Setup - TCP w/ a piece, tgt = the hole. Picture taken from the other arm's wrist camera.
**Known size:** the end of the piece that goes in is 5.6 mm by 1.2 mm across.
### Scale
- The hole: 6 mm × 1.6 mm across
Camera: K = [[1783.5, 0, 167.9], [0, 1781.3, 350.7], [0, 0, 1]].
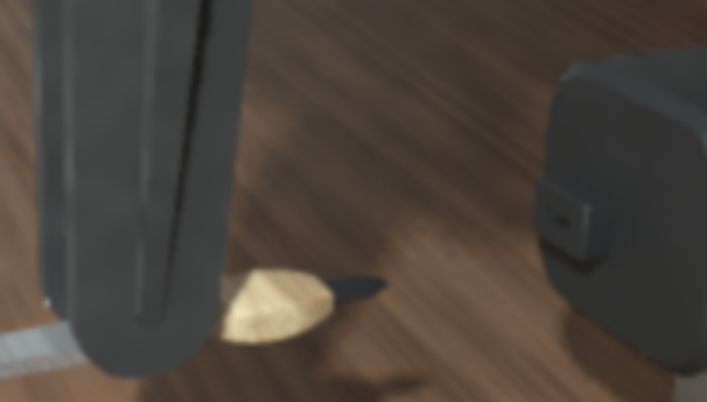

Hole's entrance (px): (557, 219)
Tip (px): (384, 281)
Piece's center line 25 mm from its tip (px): (212, 315)
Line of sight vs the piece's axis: 65 degrees
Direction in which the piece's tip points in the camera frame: [0.93, -0.19, 0.30]
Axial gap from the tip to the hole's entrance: 25 mm
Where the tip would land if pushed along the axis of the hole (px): (545, 253)
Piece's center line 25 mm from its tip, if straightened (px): (214, 311)
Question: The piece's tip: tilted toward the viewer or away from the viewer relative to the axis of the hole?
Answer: Toward
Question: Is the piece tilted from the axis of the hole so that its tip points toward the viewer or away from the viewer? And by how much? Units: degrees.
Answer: 2 degrees toward
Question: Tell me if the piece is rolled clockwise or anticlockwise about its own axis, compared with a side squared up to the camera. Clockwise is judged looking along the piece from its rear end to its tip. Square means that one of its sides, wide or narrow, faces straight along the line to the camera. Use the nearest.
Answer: Clockwise
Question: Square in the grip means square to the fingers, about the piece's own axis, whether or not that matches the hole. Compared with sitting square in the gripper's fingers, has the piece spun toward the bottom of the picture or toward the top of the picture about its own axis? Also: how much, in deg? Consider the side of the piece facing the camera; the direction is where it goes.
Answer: Unclear from this view: somewhere between 15 degrees up and 21 degrees down. A closer look or another angle would help.
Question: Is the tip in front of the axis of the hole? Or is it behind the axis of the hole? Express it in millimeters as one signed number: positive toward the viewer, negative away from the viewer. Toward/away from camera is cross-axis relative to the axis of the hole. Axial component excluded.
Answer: -4
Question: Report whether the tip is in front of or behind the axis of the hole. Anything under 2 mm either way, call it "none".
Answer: Behind
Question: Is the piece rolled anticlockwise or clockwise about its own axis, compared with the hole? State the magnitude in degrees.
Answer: Hard to tell from this view: probably between 16 degrees clockwise and 20 degrees anticlockwise. A closer look or another angle would help.
